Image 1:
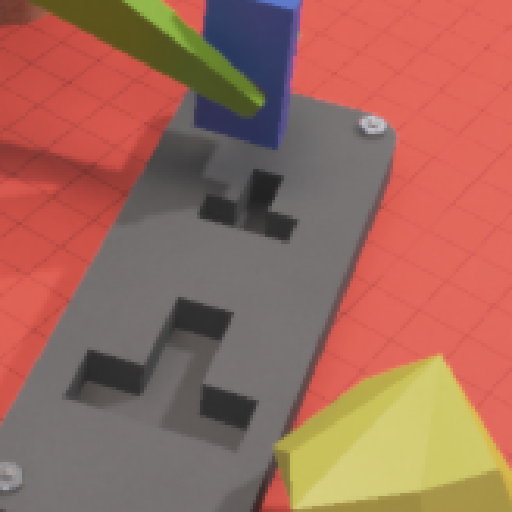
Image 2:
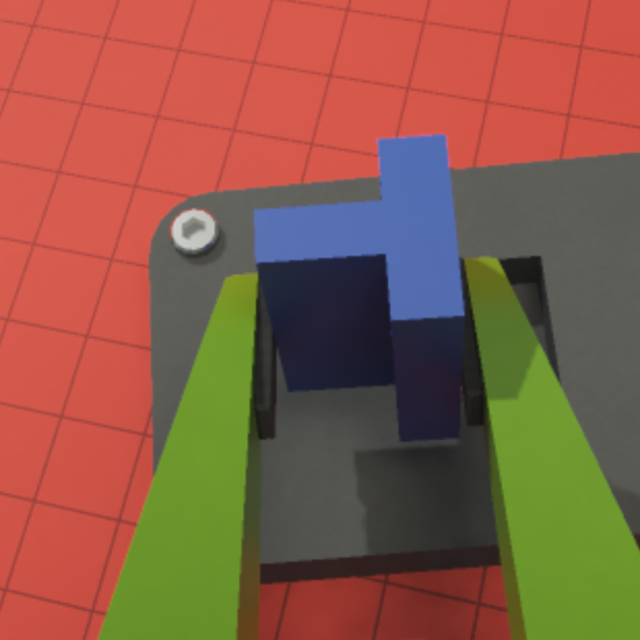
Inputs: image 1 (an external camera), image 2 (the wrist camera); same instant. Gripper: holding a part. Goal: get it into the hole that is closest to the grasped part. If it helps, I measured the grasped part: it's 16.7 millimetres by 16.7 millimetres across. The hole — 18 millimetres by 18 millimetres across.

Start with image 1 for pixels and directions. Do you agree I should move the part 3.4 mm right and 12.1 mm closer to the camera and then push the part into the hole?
Yes. It's already straight, so go ahead.
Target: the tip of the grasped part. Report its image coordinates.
(248, 113)
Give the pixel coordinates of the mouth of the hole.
(255, 200)
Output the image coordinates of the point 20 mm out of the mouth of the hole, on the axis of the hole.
(265, 117)
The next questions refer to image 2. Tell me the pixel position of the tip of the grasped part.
(369, 363)
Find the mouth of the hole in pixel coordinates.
(469, 338)
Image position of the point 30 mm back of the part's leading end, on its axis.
(355, 240)
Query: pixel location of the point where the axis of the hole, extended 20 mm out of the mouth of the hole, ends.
(473, 264)
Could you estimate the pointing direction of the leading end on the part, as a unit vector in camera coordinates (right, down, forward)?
[0.09, 0.47, 0.88]
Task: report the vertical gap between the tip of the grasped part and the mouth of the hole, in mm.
10.9 mm
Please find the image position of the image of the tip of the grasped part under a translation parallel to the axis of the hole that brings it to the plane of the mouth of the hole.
(373, 398)
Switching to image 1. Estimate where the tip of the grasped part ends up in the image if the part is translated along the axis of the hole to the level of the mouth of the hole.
(242, 157)
